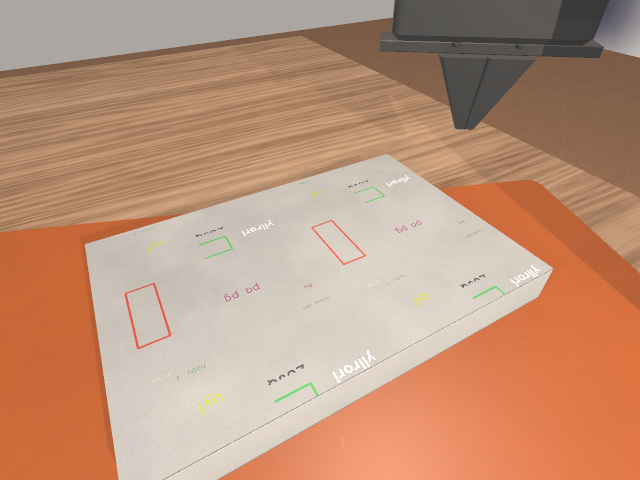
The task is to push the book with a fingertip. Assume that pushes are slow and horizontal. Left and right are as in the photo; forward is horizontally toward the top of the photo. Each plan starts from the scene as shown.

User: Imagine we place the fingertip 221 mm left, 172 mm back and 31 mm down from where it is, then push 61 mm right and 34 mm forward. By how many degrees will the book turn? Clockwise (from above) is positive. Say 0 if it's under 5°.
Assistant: 0

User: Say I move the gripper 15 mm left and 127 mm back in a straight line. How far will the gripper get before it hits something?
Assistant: All the way

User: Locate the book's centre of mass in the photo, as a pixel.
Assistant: (309, 270)

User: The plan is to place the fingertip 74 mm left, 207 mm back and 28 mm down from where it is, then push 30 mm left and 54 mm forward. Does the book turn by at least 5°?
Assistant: Yes.

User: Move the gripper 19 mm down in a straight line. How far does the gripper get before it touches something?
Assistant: All the way

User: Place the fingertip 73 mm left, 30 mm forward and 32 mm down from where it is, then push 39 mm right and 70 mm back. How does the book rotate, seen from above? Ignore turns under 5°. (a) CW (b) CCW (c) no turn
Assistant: a

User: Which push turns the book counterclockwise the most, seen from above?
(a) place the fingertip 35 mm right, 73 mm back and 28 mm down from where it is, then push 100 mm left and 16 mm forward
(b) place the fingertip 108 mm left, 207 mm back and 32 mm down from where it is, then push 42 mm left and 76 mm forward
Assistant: (a)

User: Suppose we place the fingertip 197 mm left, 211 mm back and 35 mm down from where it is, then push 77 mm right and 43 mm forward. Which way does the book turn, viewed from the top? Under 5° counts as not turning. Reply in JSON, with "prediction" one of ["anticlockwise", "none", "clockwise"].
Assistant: {"prediction": "anticlockwise"}

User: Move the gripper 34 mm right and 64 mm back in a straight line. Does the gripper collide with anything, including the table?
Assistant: No.

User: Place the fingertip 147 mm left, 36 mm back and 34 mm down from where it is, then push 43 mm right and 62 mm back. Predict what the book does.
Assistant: It slides along with almost no turn.

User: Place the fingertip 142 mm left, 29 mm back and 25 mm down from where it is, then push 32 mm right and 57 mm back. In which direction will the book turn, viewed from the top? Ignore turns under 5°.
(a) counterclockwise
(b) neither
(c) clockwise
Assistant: b
